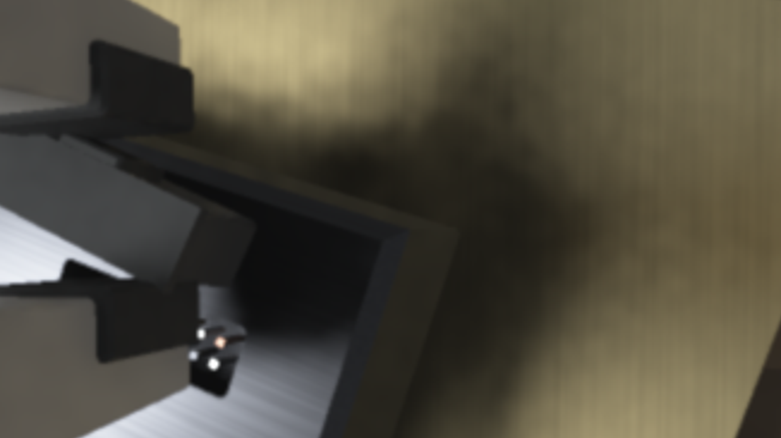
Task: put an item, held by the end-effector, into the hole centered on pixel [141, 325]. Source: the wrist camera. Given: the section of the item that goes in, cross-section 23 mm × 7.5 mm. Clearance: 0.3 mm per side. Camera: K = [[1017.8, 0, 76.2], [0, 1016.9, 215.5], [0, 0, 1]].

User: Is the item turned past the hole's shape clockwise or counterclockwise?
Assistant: clockwise

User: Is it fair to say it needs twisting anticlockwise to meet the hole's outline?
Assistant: Yes

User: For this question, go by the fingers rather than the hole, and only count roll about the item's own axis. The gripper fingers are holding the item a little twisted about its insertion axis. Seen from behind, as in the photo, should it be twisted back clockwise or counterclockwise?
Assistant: Counterclockwise

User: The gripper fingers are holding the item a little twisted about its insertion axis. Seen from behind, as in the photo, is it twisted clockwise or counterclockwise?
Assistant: Clockwise

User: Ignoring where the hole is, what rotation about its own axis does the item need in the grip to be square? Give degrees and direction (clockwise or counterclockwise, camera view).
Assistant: 25.8° counterclockwise

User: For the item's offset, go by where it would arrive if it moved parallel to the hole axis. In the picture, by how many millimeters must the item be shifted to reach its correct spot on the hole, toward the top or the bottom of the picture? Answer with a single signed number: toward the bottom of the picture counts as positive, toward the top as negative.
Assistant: +12 mm

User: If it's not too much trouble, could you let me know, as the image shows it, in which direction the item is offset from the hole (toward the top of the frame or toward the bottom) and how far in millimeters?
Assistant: Toward the top of the frame, 12 mm

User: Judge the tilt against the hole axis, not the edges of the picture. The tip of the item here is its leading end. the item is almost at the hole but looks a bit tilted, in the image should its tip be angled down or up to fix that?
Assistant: its tip should be angled up.

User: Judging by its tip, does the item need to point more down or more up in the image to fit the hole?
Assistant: up

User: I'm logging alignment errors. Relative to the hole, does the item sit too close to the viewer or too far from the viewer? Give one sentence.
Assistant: It sits too close to the viewer.

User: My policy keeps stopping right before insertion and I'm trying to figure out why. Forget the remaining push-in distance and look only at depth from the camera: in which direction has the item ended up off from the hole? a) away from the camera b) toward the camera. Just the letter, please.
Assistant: b

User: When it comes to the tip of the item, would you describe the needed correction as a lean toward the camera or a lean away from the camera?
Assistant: Toward

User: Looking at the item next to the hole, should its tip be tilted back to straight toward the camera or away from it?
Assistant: Its tip should be tilted back toward the camera.

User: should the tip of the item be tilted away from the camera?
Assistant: no
